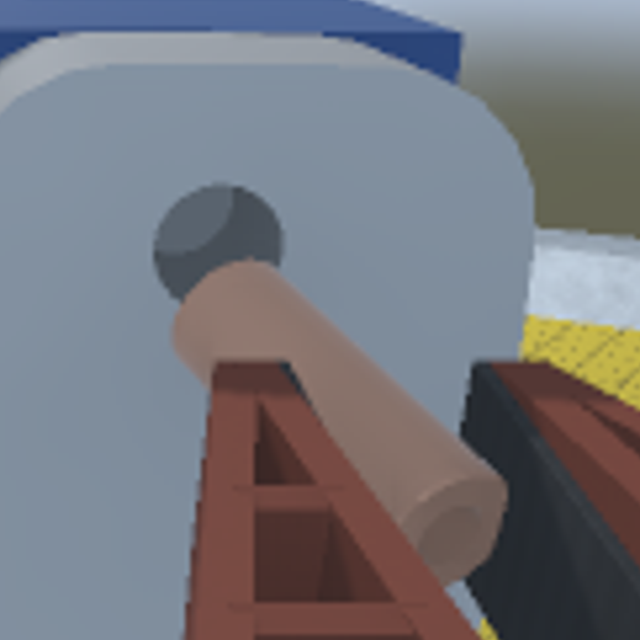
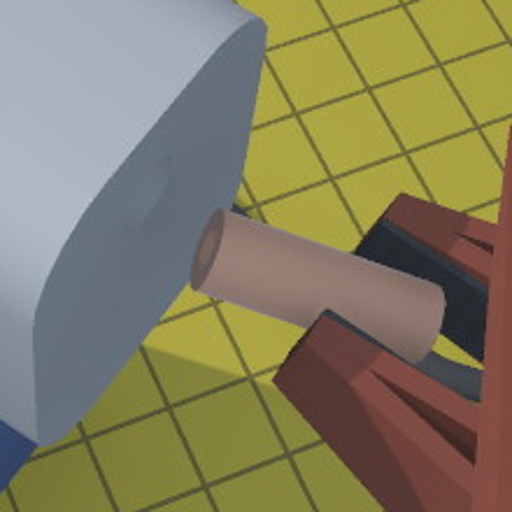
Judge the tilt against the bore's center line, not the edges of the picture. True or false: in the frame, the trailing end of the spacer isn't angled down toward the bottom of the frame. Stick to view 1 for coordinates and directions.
False
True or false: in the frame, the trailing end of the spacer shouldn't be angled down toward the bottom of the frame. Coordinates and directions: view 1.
True
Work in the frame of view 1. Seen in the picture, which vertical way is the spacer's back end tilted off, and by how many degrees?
Down, 18°
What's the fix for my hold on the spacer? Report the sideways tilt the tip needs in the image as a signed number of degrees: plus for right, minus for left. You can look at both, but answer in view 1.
23°
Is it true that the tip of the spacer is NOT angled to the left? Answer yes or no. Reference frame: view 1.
no
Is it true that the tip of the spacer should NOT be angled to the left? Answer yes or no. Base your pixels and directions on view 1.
yes
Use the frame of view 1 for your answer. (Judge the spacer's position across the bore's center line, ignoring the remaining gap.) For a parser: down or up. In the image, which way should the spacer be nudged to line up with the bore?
up
